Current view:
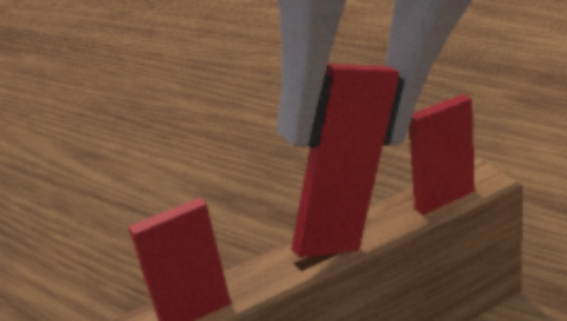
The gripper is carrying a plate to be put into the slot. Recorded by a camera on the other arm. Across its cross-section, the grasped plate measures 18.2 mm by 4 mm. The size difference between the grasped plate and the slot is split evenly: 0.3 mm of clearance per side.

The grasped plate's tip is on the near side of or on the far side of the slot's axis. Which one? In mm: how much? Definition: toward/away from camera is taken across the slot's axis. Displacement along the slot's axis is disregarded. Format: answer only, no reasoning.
3.2 mm to the near side
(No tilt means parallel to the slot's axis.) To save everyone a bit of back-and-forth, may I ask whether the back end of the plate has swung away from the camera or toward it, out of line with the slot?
Away
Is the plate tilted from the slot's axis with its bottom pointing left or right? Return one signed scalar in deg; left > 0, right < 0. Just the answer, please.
18
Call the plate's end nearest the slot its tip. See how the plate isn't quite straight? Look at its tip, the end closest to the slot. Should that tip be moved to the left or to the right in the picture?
Right
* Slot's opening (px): (328, 253)
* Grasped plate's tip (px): (325, 250)
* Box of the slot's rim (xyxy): [292, 235, 363, 271]
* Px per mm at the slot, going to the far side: 2.3
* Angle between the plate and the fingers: 0°
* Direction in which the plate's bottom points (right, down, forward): [-0.23, 0.90, 0.37]
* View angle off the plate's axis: 63°
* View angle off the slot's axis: 54°
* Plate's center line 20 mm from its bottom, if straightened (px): (315, 184)
